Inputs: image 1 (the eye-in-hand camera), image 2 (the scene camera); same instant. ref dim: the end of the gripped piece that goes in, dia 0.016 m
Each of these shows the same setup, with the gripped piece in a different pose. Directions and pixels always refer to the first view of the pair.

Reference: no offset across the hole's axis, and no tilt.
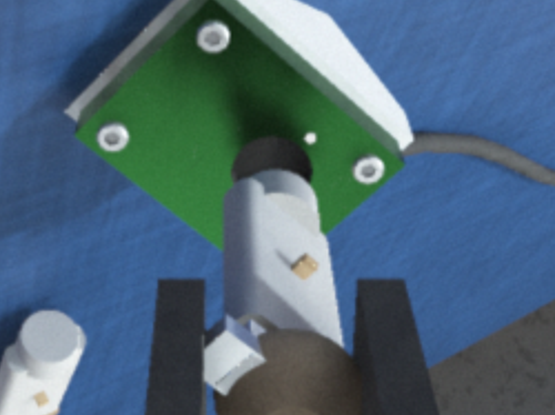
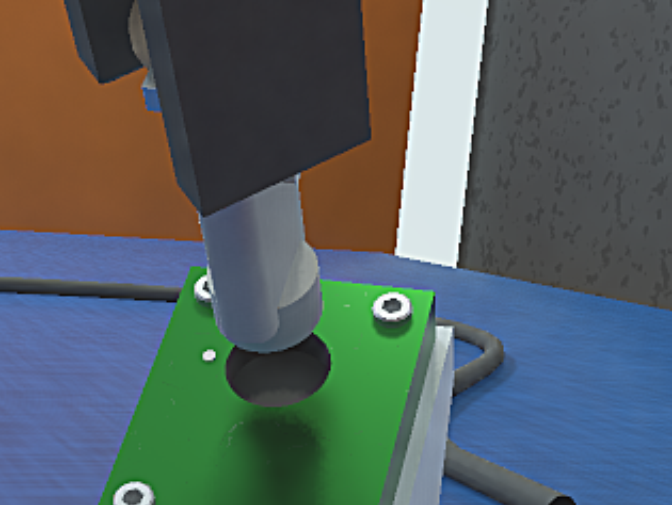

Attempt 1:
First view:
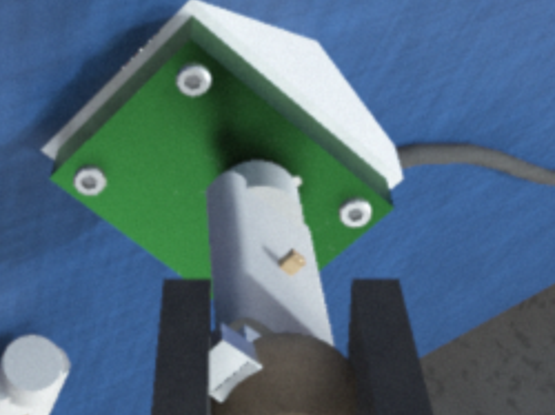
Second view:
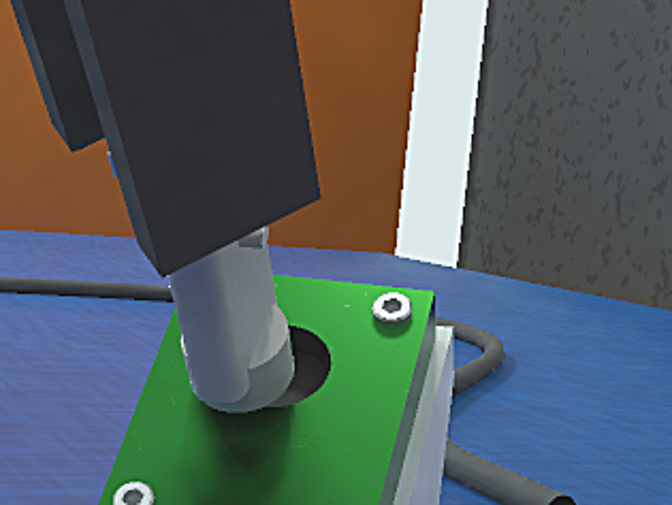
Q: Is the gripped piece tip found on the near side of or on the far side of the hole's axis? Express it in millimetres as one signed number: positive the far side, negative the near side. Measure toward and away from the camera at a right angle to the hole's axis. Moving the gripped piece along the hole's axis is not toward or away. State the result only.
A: -6
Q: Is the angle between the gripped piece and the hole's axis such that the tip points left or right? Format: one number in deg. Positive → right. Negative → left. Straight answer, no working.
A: -3
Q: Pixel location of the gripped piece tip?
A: (255, 194)
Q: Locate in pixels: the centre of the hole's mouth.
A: (255, 215)

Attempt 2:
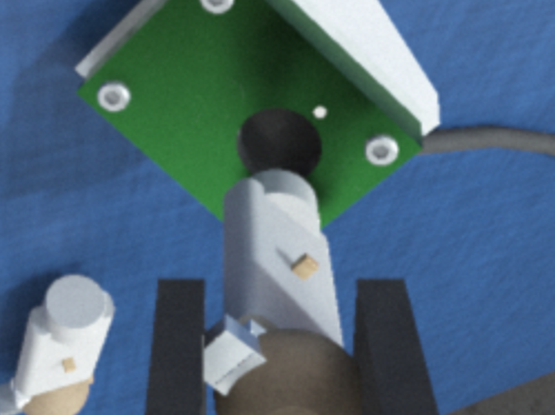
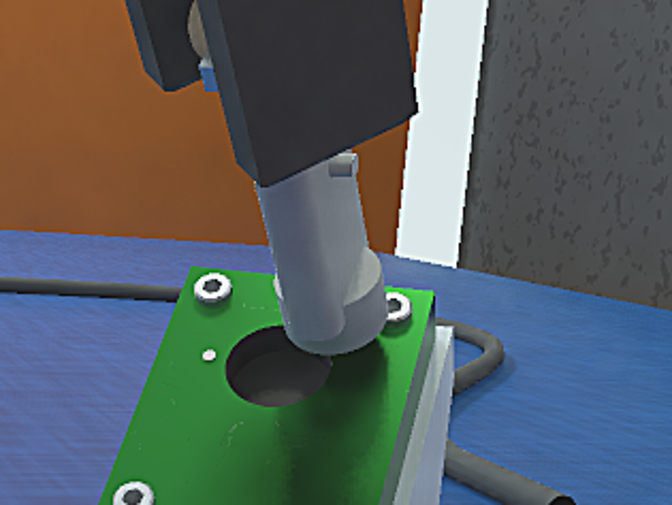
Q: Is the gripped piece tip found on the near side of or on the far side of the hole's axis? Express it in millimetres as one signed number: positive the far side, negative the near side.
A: 11
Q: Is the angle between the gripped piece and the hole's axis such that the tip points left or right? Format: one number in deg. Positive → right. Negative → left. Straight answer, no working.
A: -9
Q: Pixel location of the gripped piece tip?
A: (274, 204)
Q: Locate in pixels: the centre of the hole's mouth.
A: (278, 146)

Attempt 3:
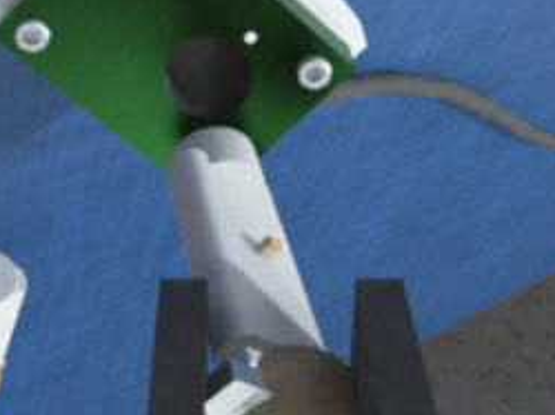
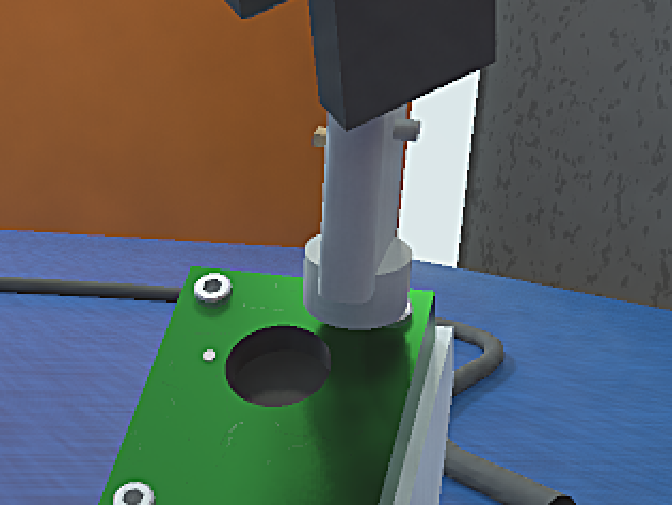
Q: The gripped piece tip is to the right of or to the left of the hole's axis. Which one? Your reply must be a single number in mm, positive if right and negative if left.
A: 1
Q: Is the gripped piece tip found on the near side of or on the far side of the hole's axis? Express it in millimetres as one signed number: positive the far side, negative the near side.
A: 14
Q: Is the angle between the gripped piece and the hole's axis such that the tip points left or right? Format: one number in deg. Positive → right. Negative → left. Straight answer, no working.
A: -14
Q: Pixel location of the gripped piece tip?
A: (210, 157)
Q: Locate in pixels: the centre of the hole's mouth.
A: (209, 77)
